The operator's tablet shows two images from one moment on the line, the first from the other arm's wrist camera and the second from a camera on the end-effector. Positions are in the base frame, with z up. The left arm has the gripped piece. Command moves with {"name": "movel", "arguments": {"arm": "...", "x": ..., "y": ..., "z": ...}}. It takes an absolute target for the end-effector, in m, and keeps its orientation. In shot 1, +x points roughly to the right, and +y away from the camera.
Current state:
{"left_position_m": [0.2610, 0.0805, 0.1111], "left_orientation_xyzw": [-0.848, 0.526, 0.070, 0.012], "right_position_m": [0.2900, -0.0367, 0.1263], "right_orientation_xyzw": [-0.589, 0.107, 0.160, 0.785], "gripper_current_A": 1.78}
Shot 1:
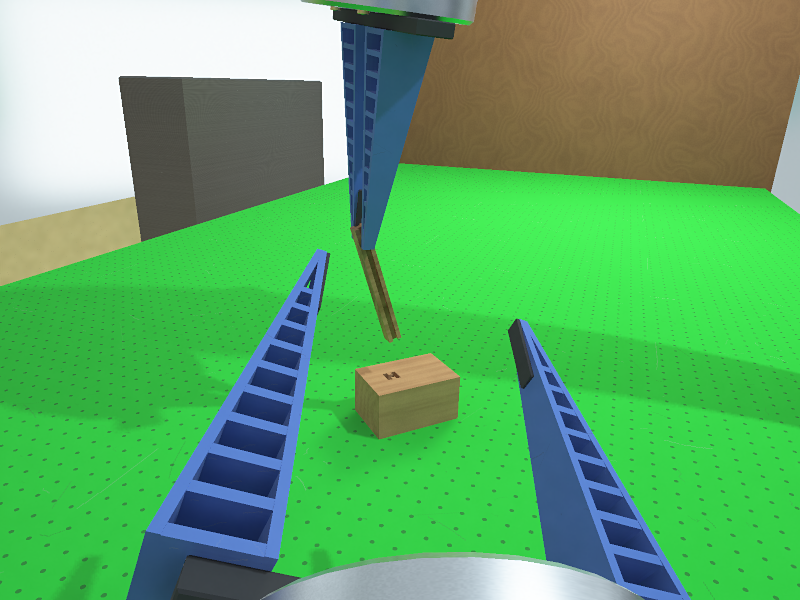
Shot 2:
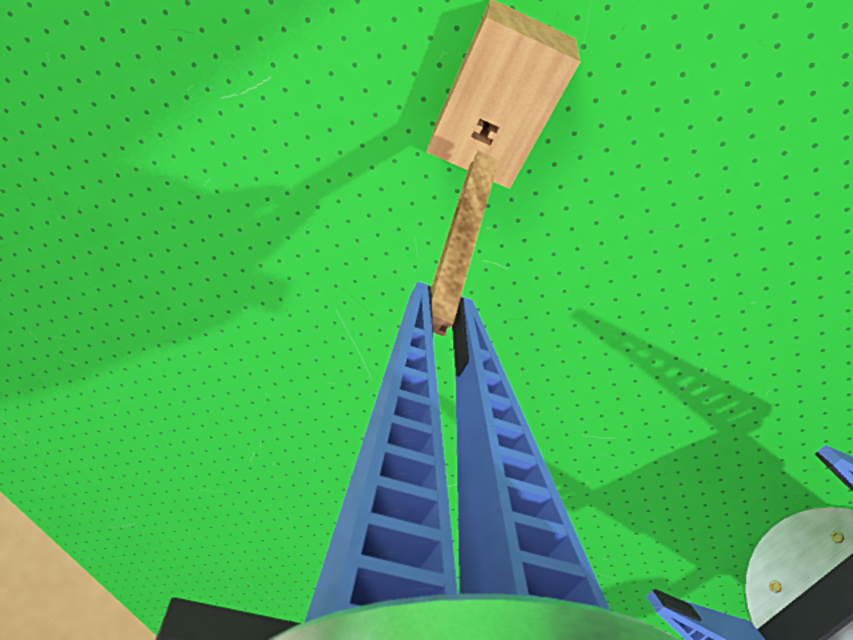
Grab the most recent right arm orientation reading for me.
[-0.589, 0.107, 0.160, 0.785]
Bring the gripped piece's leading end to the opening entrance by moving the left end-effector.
{"name": "movel", "arguments": {"arm": "left", "x": 0.2606, "y": 0.0815, "z": 0.0860}}
